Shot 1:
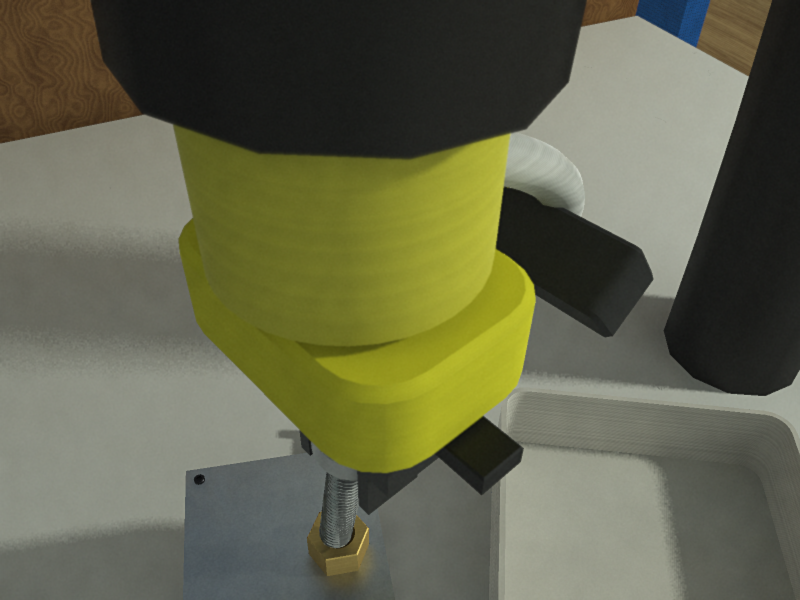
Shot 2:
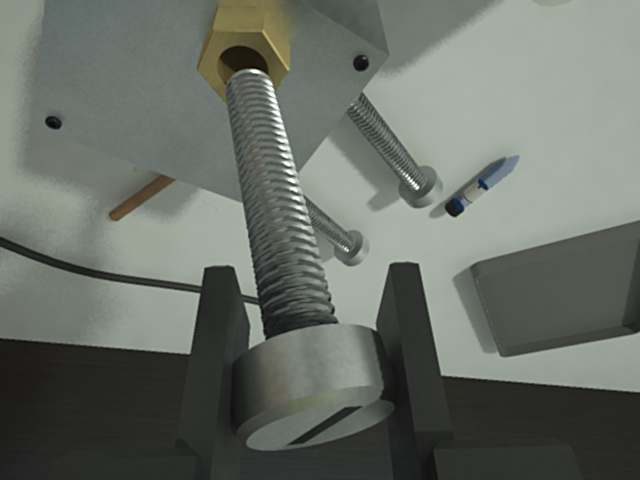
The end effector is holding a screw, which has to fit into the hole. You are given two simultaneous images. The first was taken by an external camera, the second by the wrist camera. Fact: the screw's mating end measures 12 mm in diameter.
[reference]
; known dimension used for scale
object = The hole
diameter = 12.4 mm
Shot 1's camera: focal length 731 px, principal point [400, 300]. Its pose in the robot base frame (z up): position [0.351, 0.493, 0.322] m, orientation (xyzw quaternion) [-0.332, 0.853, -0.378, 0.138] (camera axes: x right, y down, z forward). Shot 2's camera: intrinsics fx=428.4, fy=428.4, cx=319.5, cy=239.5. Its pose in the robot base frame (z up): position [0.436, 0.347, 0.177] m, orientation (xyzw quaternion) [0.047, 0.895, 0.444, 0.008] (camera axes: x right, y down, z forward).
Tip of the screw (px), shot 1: [335, 532]
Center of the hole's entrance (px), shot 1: [337, 532]
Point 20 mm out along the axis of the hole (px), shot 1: [335, 502]
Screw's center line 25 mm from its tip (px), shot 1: [340, 504]
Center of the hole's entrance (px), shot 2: [242, 70]
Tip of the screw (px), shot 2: [249, 89]
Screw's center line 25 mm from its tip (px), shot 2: [264, 160]
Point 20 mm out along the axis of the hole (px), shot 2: [235, 121]
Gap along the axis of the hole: 4.9 mm
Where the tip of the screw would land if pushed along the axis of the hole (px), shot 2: [251, 78]
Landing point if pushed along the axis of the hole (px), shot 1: [336, 539]
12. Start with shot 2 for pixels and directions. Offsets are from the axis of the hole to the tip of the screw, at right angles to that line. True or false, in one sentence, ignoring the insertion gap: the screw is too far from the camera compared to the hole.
True, it is too far from the camera.
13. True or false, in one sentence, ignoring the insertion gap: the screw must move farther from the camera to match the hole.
False, it must not move farther from the camera.
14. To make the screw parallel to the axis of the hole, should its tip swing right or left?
Right
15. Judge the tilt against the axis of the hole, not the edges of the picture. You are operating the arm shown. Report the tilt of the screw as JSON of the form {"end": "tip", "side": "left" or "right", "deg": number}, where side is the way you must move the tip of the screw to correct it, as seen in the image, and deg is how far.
{"end": "tip", "side": "right", "deg": 11}
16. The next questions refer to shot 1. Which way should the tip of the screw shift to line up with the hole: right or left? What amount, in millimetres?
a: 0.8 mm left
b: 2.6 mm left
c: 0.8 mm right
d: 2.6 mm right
c
